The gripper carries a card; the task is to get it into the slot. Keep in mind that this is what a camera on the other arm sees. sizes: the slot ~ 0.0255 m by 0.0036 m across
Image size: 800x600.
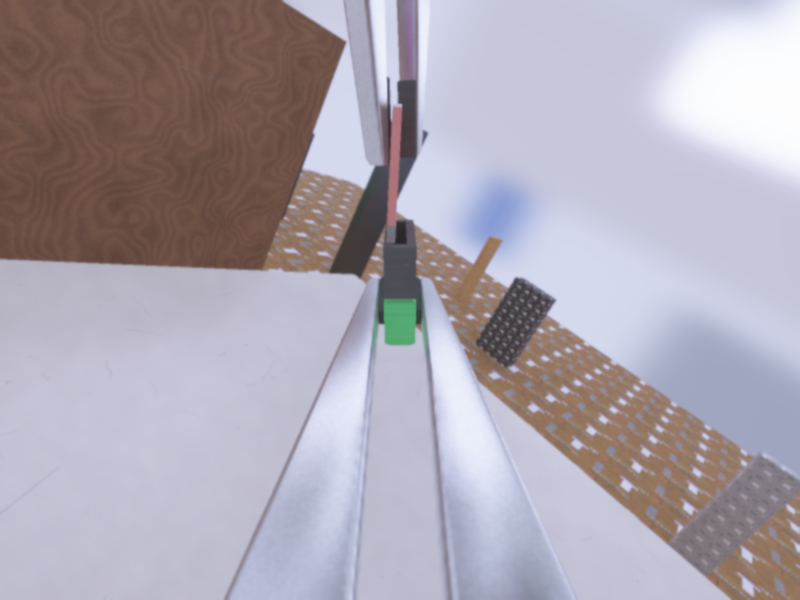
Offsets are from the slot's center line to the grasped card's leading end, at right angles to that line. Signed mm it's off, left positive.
3 mm
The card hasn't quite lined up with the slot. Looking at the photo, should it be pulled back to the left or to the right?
It should be pulled back to the right.
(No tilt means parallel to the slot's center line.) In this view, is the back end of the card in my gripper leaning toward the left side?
No
